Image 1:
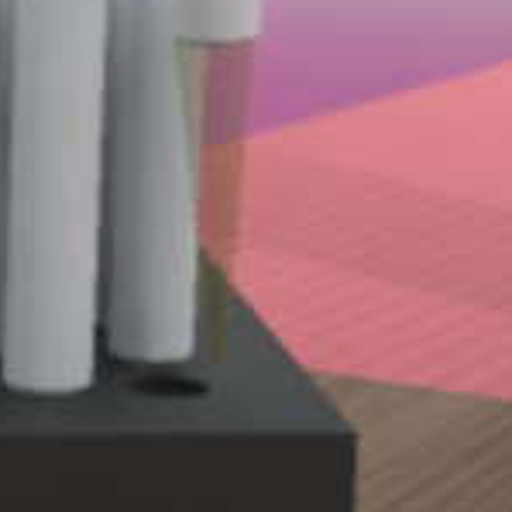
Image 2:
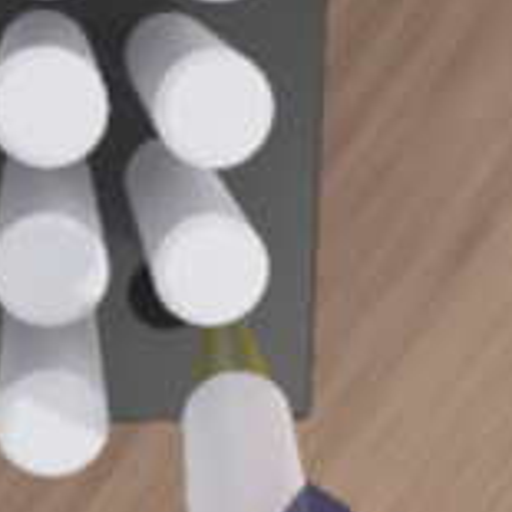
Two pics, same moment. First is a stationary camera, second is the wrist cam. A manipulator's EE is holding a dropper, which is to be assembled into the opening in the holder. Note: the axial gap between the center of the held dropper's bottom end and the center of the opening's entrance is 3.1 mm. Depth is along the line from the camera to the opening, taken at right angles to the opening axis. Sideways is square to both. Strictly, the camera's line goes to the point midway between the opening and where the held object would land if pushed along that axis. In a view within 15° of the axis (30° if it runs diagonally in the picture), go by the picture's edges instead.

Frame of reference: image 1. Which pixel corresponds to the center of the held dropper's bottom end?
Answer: (217, 359)
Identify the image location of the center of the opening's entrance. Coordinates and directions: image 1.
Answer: (168, 387)
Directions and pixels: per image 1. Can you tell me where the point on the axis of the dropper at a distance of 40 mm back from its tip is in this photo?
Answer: (214, 65)
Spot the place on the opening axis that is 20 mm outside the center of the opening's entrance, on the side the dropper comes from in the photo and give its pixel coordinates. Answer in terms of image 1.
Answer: (174, 236)
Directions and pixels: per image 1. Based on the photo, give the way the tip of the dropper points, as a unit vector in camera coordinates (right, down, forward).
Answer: [0.02, 0.97, 0.26]
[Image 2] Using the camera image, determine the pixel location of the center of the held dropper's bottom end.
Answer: (219, 279)
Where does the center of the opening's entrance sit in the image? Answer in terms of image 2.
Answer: (166, 293)
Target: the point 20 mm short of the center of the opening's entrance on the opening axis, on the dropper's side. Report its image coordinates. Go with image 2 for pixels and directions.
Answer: (179, 333)
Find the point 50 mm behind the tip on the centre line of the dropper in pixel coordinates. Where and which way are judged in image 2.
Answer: (239, 441)
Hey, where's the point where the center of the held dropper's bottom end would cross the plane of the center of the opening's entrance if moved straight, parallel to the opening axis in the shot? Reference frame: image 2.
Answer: (216, 274)
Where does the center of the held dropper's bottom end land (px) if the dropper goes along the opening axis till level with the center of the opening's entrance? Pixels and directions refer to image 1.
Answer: (216, 381)
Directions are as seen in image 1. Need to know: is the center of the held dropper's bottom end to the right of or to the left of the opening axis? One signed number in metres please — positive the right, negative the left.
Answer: 0.0062
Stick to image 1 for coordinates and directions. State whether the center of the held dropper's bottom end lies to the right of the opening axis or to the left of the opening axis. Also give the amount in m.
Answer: Right, 0.0062 m
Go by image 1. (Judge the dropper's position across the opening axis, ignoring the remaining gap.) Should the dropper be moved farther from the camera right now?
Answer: No
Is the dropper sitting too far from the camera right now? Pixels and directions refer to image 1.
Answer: Yes
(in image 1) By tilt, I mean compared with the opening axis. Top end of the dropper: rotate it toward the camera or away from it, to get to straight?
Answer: Away
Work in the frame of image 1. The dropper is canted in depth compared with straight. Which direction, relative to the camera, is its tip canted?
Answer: Away from the camera
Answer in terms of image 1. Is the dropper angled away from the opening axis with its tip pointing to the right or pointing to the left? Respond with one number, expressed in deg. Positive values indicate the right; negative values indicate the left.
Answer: 3
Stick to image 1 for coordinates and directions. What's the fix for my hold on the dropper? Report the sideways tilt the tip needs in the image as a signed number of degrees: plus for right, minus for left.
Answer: -3°
